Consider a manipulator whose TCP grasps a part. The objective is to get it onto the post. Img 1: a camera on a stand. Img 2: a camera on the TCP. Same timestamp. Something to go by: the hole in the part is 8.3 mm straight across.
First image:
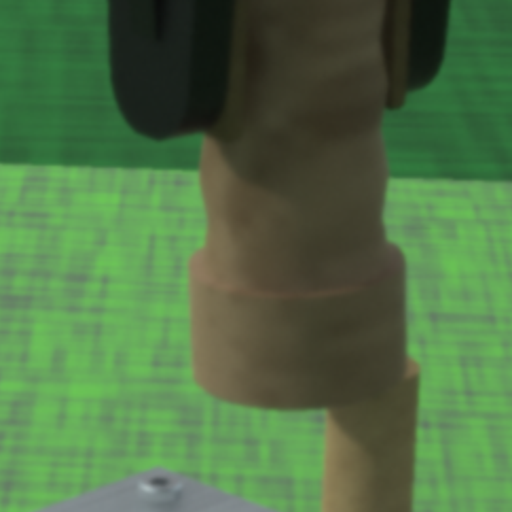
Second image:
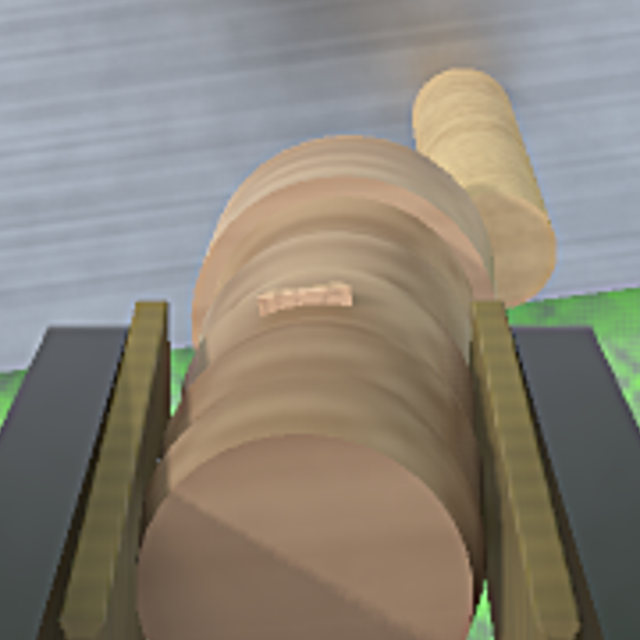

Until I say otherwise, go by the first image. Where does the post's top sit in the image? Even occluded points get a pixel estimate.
[374, 365]
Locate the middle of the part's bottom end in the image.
[299, 372]
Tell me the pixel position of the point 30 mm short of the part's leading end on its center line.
[289, 16]
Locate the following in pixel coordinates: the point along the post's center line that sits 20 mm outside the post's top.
[386, 135]
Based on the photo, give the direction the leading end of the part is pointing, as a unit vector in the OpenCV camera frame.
[0.04, 0.94, 0.34]
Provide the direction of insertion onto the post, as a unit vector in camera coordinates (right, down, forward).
[-0.03, 0.95, 0.32]
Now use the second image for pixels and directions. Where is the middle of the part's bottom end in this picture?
[351, 272]
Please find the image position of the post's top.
[495, 251]
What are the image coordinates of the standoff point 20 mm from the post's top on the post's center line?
[527, 379]
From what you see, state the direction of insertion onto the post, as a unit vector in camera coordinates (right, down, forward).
[0.00, -0.22, 0.98]
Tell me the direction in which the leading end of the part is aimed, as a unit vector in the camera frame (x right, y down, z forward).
[0.06, -0.18, 0.98]
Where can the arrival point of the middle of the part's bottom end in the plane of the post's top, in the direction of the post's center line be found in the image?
[351, 263]
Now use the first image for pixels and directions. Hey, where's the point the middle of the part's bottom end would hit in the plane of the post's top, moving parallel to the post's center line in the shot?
[298, 389]
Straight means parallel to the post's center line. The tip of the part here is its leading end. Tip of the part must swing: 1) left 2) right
1
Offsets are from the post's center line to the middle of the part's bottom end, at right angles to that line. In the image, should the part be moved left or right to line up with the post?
Right
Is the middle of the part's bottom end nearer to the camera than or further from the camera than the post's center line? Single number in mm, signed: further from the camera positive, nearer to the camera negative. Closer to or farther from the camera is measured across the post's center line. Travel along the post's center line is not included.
-7
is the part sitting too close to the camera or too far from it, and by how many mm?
too close to the camera, 7 mm
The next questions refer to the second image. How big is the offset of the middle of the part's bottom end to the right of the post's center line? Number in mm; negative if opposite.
-9
